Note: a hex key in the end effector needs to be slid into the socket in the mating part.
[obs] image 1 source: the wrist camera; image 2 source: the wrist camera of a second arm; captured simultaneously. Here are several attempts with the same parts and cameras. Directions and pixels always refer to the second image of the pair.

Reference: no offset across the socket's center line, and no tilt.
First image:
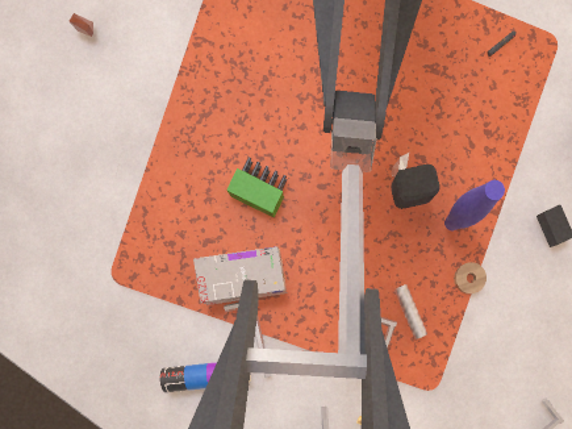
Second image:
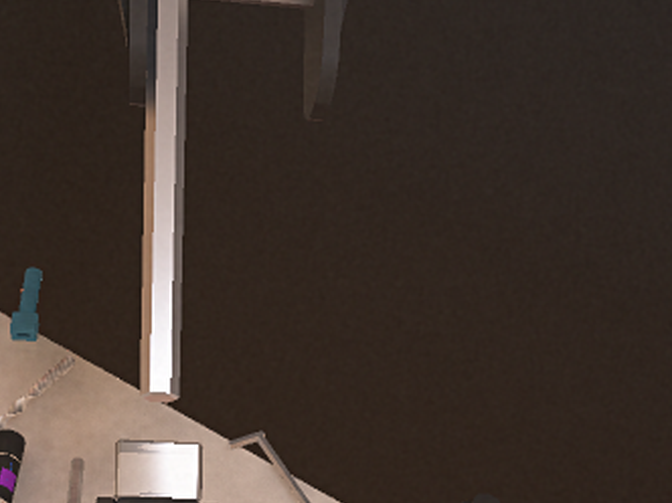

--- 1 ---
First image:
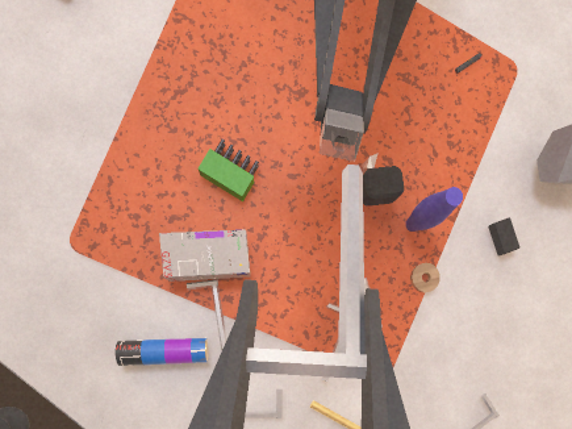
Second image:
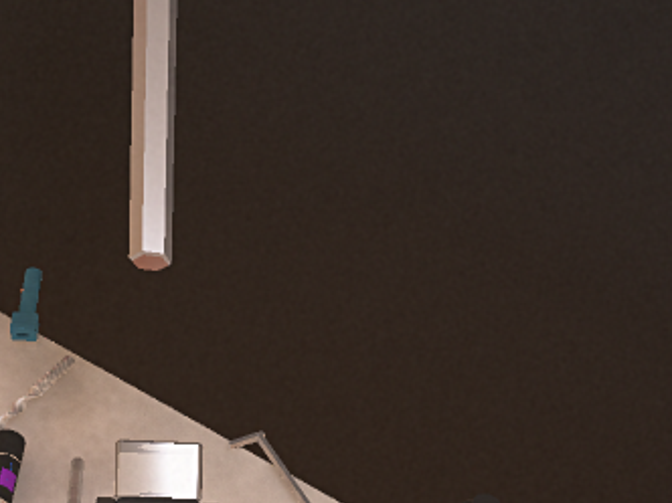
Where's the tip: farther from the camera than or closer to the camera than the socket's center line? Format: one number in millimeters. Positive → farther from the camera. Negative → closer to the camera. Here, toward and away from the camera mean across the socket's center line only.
-9

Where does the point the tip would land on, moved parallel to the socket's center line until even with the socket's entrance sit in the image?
(146, 436)

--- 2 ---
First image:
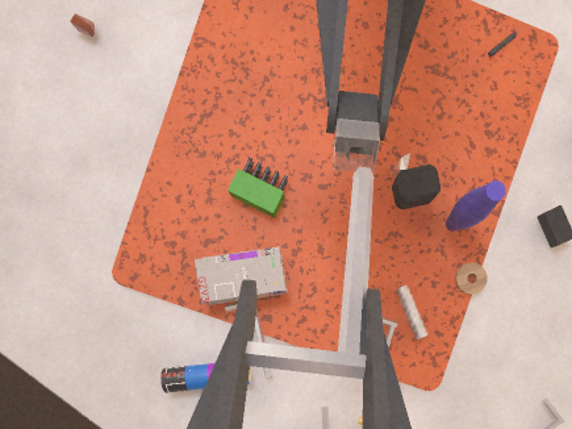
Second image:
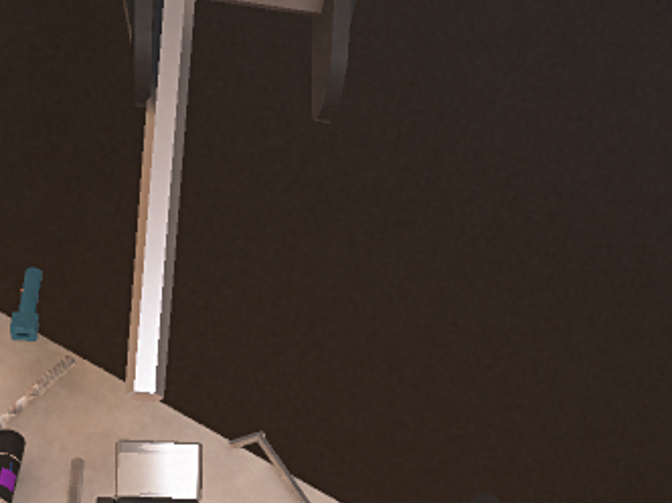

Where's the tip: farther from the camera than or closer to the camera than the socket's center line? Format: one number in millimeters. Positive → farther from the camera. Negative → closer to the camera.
0

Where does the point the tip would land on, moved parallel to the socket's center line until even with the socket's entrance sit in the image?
(143, 447)

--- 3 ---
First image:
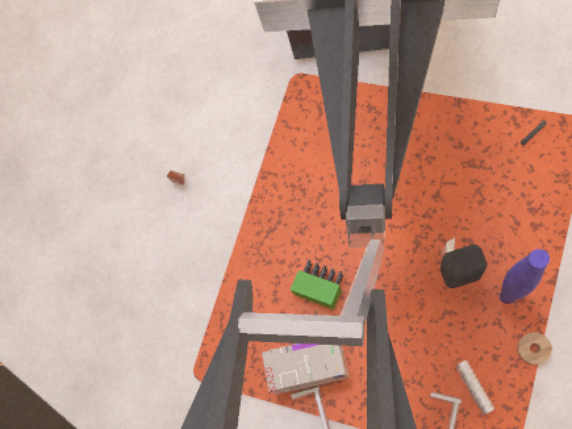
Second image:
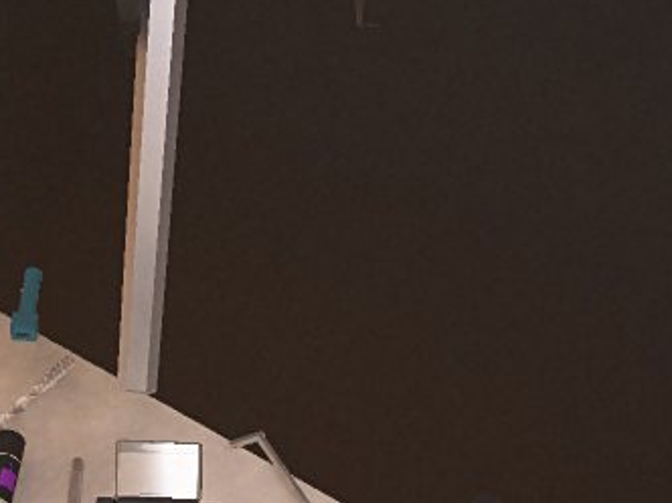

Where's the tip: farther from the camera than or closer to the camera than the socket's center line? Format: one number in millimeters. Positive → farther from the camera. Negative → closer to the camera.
0

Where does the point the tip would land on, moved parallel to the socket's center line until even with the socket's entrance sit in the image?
(135, 446)

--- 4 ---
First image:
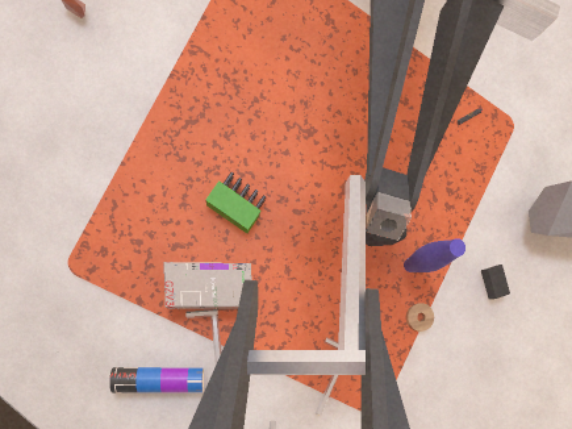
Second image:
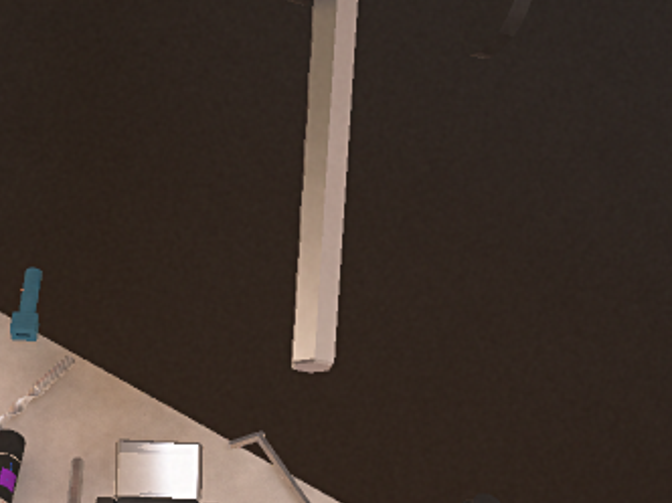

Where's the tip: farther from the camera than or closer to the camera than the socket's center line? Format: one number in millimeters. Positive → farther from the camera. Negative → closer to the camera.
-17

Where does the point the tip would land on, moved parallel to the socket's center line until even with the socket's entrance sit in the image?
(310, 428)

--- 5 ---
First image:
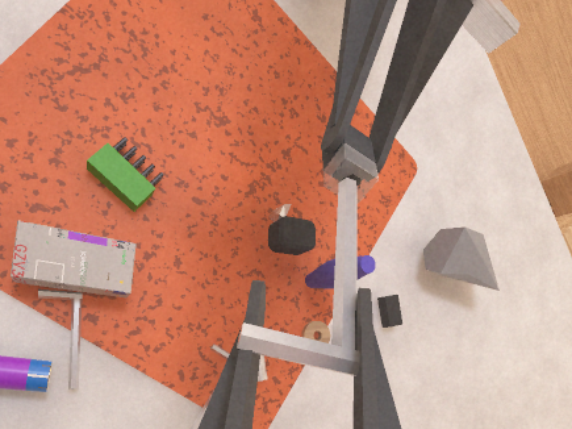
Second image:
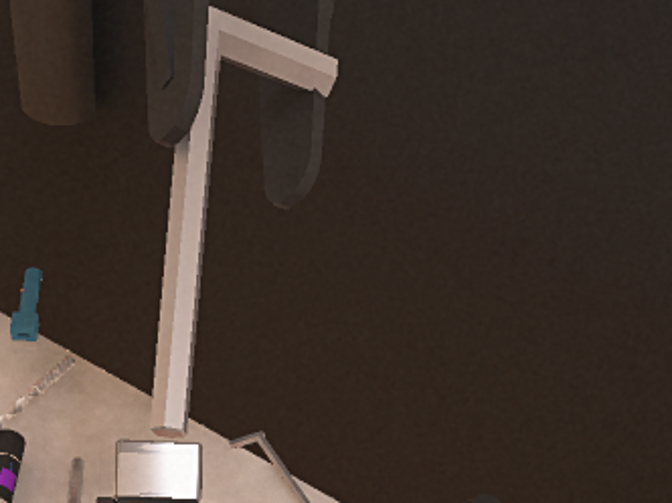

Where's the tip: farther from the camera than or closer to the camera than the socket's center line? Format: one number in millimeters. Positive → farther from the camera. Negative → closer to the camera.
0

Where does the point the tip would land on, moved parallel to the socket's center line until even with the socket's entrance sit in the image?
(167, 448)
